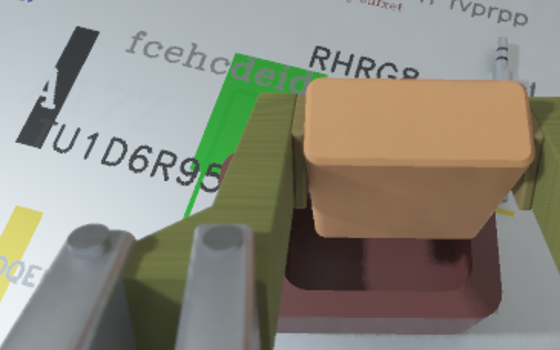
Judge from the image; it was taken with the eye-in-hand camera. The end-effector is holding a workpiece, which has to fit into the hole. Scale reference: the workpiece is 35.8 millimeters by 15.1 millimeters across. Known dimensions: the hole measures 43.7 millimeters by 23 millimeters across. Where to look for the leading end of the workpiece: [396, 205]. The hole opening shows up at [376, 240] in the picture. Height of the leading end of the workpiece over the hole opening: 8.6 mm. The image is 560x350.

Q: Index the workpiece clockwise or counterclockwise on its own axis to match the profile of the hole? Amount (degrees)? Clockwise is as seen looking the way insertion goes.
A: 0 degrees
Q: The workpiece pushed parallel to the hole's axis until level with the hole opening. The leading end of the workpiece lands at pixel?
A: [393, 216]
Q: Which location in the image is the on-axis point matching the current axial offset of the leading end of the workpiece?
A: [378, 230]
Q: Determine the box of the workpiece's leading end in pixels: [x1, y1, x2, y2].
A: [318, 176, 474, 236]
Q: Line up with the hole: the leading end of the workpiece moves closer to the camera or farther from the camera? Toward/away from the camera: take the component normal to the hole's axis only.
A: Closer
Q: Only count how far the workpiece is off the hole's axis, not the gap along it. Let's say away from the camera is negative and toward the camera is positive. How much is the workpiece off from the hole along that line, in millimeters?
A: -6.5 mm
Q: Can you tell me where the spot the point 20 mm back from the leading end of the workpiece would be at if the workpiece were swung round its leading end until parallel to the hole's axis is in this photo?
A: [403, 175]
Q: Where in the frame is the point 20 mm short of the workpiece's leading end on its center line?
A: [404, 175]
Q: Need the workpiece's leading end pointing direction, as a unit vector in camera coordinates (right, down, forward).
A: [-0.02, 0.41, 0.91]
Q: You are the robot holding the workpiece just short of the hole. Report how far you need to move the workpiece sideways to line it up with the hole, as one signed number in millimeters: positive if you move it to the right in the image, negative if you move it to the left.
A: -2.6 mm
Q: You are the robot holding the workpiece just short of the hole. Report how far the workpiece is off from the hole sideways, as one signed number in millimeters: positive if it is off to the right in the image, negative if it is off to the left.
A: +2.6 mm
